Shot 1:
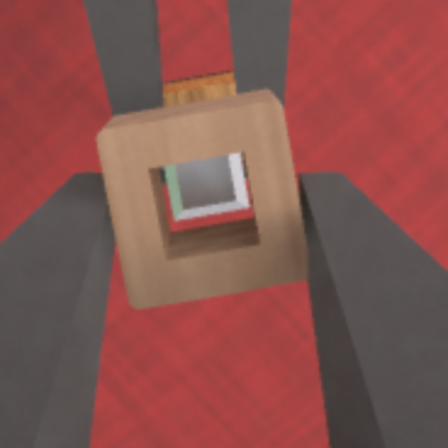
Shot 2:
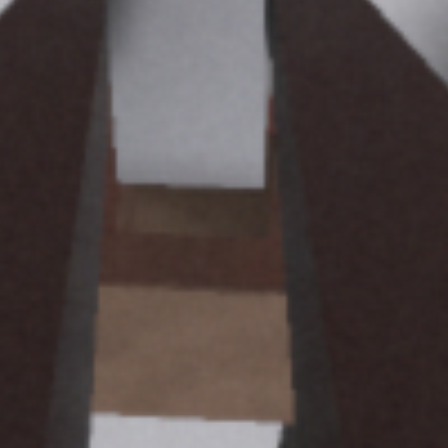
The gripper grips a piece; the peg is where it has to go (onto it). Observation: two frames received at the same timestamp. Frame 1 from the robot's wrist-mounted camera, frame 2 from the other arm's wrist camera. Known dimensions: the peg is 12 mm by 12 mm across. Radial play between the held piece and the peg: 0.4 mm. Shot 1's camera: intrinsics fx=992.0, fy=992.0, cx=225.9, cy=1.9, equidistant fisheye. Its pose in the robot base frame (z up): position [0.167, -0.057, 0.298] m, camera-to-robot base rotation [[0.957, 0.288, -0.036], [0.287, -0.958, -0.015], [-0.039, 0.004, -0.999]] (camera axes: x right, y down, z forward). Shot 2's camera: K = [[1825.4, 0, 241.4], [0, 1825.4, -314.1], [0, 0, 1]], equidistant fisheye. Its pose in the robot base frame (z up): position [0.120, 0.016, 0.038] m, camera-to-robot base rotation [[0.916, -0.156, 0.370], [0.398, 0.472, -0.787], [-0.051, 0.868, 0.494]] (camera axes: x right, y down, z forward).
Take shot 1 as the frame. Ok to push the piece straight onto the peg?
Yes. It's lined up and straight, so guide it straight on.
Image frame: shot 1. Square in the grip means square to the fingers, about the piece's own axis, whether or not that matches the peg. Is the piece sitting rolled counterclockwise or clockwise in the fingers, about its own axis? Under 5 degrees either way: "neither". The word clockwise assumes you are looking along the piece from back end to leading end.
counterclockwise
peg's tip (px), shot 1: (205, 179)
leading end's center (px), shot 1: (205, 183)
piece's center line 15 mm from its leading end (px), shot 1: (204, 203)
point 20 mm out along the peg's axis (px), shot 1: (204, 204)
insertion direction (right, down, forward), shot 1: [-0.02, 0.01, 1.00]
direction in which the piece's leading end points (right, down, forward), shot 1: [-0.02, 0.01, 1.00]
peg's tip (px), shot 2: (196, 150)
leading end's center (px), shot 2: (197, 181)
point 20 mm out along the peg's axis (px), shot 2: (201, 304)
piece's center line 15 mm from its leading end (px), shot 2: (201, 294)
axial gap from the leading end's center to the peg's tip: 3.7 mm
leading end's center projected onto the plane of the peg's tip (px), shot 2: (196, 150)
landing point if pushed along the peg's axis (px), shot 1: (205, 179)
